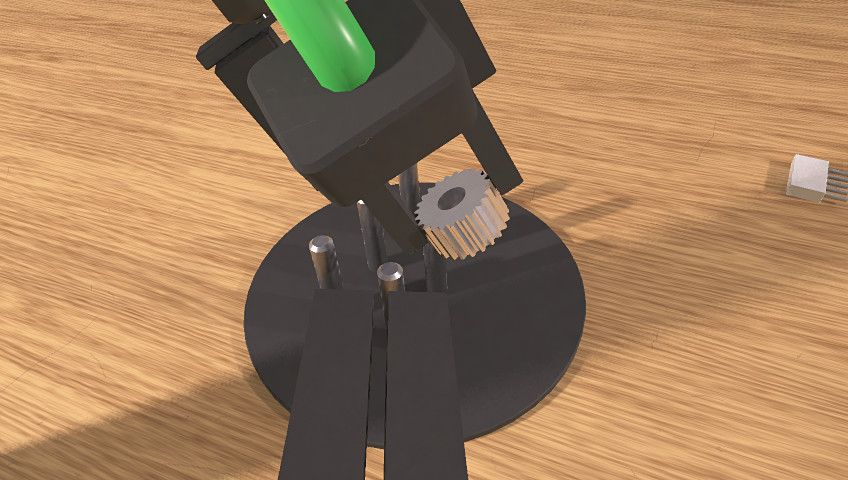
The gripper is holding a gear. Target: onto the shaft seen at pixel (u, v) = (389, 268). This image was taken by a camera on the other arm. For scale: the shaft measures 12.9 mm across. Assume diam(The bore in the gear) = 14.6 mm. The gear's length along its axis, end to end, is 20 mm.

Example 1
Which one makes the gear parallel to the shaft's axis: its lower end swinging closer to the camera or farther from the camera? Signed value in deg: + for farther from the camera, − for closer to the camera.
4

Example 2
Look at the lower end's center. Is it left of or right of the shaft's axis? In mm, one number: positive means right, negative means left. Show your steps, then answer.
Lower end at (471, 228), shaft at (389, 268)
Gap along the axis ≈ 19.7 mm
Pushed straight on, it lands at (471, 257)
Its miss has a component of 82.5 px right
Scale that way ≈ 2.0 px/mm
Offset = 82.5 / 2.0 = 41.2 mm
Answer: 41.2

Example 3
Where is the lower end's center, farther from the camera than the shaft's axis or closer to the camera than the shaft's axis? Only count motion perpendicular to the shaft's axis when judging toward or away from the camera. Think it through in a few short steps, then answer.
Lower end at (471, 228), shaft at (389, 268)
Gap along the axis ≈ 19.7 mm
Pushed straight on, it lands at (471, 257)
Its miss has a component of 6.2 px farther from the camera
Scale that way ≈ 1.44 px/mm
Offset = 6.2 / 1.44 = 4.3 mm
Answer: Farther

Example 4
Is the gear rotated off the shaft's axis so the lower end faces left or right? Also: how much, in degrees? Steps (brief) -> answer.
Lower end at (471, 228)
20 mm back along its center line: (451, 199)
If it were straight, that would be at (471, 195)
The difference has a component of 19.7 px left
At about 2.19 px/mm, that's 19.7 / 2.19 = 9.0 mm
Its top leans asin(9.0 / 20) = 27° that way, so its lower end points right
Answer: Right, 27°
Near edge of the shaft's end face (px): (389, 275)
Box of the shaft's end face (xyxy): [380, 262, 398, 275]
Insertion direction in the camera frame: [0.05, 0.72, 0.69]
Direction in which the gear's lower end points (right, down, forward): [0.50, 0.65, 0.57]
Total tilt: 27°
